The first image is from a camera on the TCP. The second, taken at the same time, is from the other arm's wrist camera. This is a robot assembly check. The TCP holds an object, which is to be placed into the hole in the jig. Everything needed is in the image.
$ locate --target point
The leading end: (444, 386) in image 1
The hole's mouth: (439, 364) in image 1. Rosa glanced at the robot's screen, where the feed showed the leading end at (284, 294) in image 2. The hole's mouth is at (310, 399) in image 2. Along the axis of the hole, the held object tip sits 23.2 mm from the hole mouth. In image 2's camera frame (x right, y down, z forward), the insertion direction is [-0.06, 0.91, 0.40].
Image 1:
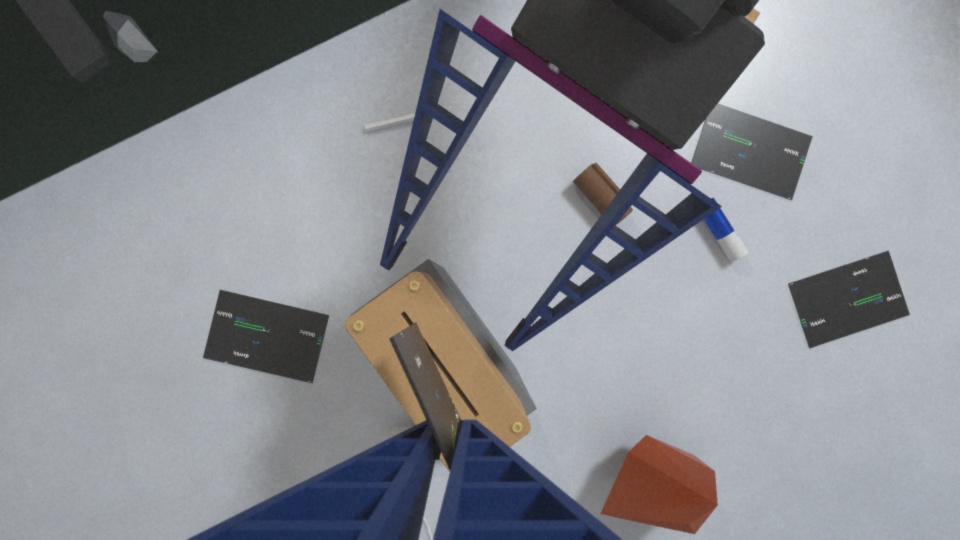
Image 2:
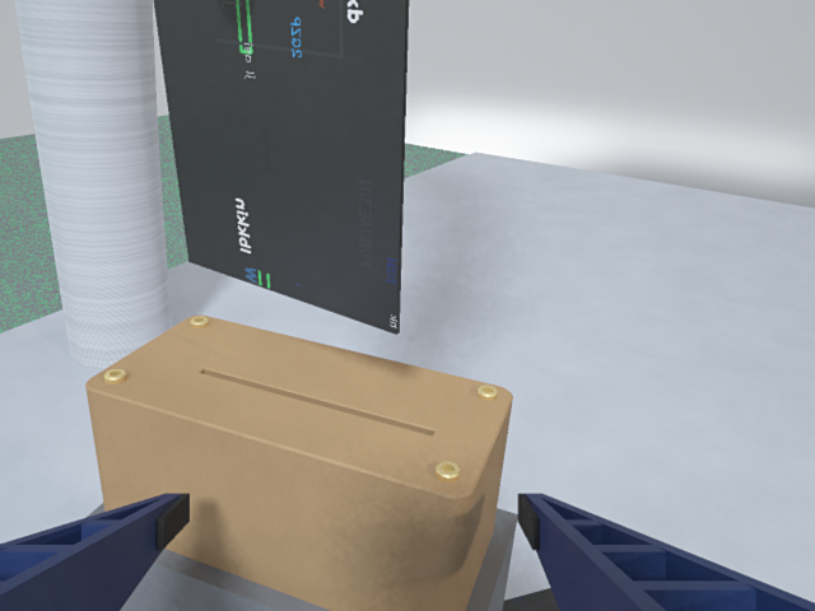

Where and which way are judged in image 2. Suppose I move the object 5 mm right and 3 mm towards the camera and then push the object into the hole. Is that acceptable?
No. Tilt the object's rear end 2° right and 4° away from the camera, pivoting on its leading end. Twist it 11° counterclockwise, as seen from its rear end. Then make that move, and guide it straight in.
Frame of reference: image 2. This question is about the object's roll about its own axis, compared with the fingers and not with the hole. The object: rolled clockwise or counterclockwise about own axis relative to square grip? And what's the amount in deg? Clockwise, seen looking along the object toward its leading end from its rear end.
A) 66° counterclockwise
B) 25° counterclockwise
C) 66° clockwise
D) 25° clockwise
B
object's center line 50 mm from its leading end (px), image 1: (445, 416)
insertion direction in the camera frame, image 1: [-0.02, 0.02, 1.00]
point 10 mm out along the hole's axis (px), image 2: (310, 358)
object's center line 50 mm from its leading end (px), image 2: (268, 29)
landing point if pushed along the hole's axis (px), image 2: (286, 393)
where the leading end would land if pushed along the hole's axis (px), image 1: (447, 375)
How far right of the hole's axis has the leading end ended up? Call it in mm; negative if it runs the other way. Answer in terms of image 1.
+4
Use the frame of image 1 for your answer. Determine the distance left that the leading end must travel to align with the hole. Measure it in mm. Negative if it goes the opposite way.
+4
